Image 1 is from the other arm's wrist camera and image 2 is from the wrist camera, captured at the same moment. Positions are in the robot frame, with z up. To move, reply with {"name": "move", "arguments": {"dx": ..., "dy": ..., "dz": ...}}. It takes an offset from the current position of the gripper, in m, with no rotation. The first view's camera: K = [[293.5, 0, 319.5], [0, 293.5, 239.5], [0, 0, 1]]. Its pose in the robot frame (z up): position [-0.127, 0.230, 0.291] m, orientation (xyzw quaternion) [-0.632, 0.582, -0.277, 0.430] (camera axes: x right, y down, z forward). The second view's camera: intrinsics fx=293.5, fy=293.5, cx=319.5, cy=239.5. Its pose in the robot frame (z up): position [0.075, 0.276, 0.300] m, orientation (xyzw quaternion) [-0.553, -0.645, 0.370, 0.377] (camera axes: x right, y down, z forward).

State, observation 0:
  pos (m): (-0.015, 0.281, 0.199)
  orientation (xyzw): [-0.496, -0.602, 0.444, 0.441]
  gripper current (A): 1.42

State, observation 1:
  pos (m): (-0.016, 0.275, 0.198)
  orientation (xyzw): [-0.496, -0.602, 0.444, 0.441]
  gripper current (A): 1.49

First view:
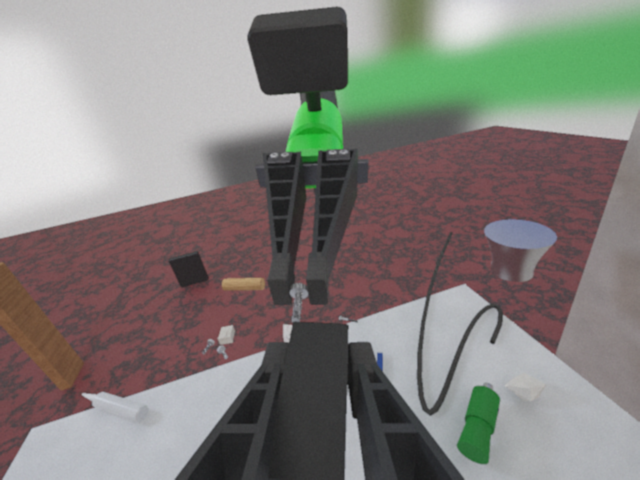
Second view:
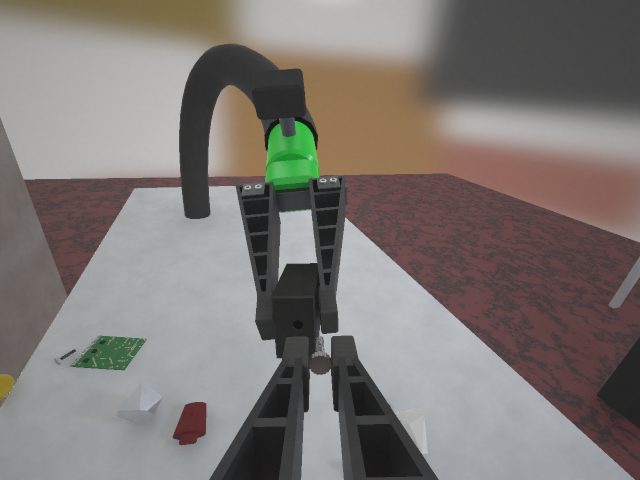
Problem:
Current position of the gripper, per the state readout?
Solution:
(-0.016, 0.275, 0.198)
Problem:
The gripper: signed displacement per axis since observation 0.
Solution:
(-0.001, -0.006, -0.001)
